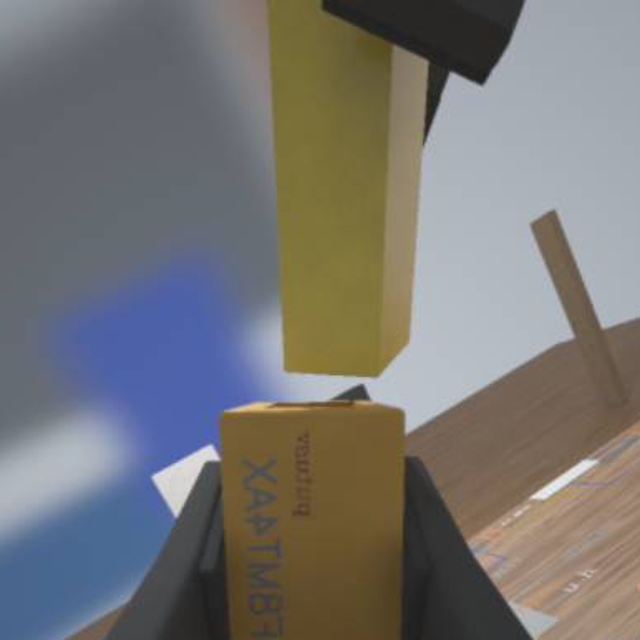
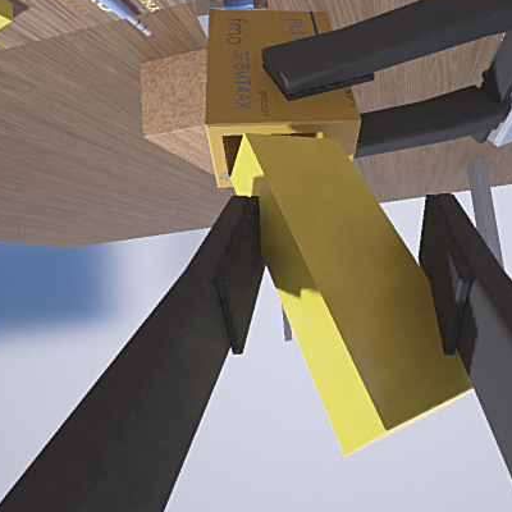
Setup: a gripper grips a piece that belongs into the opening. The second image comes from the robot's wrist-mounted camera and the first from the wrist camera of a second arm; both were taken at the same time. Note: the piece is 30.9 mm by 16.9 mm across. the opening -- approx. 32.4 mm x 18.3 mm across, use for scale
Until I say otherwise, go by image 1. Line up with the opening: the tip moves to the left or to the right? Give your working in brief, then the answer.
Tip at (353, 356), opening at (315, 404)
Gap along the axis ≈ 9.1 mm
Pushed straight in, it lands at (353, 403)
Its miss has a component of 37.9 px to the right
Scale that way ≈ 4.96 px/mm
Offset = 37.9 / 4.96 = 7.6 mm
Answer: Left
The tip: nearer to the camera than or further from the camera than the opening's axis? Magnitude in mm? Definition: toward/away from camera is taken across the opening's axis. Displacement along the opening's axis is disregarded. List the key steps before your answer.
Image 1: tip at (353, 356), opening at (315, 404)
Image 2: tip at (284, 157), opening at (275, 155)
Let g be the gap along the axis, d the offset away from image 1's camera, and s the offset to the right in image 1
s ≈ 7.6 mm
In image 1 it looks 9.0 mm out along the axis: 1.0 g + 0.03 d = 9.0
In image 2 it looks 2.9 mm across the axis (right is positive): -0.99 d + 0.11 s = 2.9
Solving: g = 9.1 mm, d = -2.1 mm
Answer: Nearer, 2.1 mm
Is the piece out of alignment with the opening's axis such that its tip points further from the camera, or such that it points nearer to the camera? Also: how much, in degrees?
Further, 15°
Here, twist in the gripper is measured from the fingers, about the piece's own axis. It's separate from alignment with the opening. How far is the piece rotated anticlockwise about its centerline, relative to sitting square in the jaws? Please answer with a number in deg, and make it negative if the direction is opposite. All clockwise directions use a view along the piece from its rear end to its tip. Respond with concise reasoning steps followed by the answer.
Across its tip, its midline runs from (312, 354) to (396, 358)
Square in the fingers, that would run from (310, 359) to (395, 354)
So it's rolled about 27° clockwise
Answer: -27
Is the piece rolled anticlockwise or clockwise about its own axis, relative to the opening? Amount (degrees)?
Clockwise, 19°
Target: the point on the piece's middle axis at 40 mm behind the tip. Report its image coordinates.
(357, 102)
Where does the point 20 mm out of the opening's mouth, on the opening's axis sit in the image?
(313, 300)
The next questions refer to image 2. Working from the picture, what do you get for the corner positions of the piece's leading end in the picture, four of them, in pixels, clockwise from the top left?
(243, 131), (336, 138), (317, 177), (230, 177)
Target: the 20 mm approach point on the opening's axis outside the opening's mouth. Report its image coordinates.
(280, 200)
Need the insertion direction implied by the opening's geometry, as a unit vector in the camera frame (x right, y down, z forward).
[-0.16, -0.81, 0.57]
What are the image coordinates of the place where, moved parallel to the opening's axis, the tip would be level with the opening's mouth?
(282, 137)
